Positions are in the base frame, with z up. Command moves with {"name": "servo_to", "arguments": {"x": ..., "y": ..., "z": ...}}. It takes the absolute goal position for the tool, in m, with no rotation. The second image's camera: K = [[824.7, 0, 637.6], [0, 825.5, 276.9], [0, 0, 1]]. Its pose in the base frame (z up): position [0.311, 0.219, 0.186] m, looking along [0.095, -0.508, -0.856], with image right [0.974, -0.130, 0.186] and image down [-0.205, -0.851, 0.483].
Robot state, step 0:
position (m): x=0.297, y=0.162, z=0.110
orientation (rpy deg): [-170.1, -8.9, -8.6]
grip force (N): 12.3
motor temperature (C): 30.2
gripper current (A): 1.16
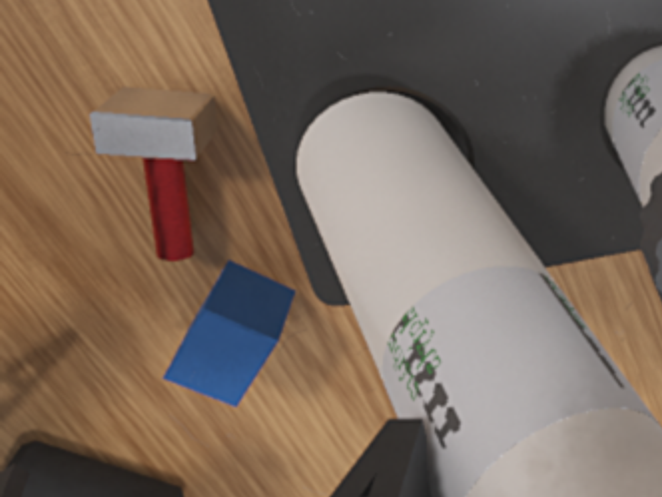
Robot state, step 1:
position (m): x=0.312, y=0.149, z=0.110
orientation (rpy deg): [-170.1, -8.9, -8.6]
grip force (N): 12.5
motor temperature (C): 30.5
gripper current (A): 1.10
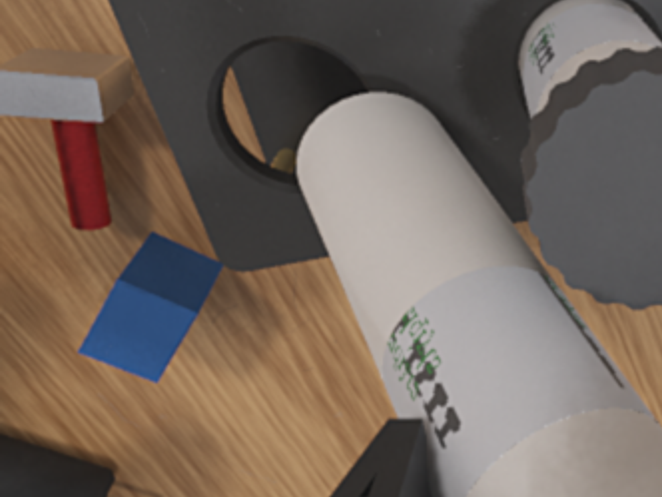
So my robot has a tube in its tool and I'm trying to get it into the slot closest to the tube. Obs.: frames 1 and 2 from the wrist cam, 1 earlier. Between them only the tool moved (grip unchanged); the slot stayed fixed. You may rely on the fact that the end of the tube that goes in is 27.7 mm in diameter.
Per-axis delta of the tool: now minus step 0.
x=0.015, y=-0.013, z=0.000
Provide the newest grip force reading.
12.5 N
